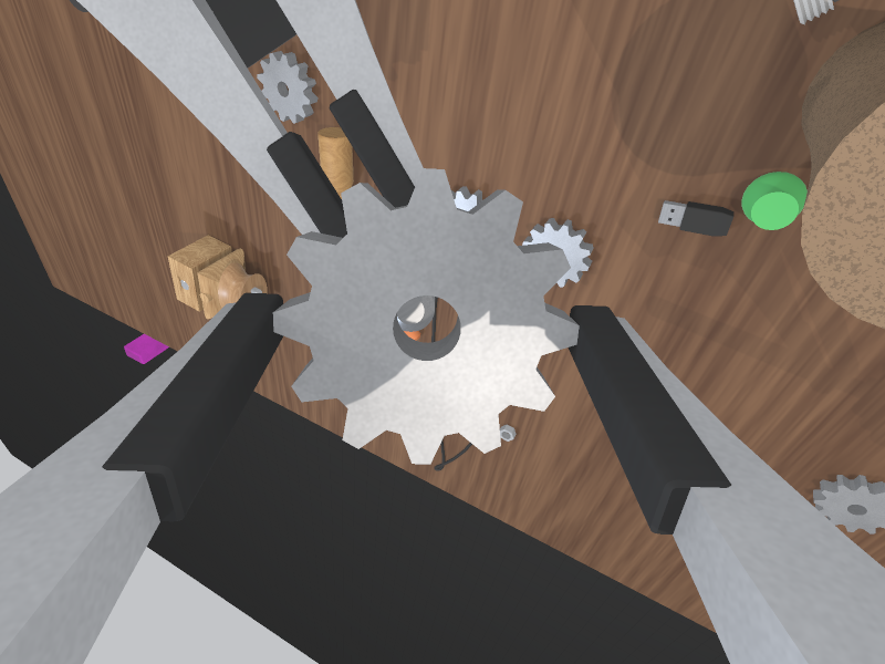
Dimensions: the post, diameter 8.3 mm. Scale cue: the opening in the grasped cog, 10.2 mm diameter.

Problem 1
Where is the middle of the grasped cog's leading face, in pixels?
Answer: [427, 313]
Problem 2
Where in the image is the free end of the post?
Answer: [410, 310]
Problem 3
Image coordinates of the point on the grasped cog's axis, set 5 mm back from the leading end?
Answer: [427, 321]
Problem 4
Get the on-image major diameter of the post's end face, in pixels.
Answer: 28 px
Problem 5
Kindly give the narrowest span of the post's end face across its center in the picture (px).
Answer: 27 px
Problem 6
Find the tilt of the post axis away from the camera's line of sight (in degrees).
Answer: 14°
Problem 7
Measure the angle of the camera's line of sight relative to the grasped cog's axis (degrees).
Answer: 14°
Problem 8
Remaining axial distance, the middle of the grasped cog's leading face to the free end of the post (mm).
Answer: Can't tell exactly when looking along the axis: about 0 to 6 mm. A look from the side would help.
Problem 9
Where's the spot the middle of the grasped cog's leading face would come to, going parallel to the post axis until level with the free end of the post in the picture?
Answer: [427, 313]
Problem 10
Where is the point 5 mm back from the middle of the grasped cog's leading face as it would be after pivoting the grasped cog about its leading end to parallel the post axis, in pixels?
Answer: [427, 321]
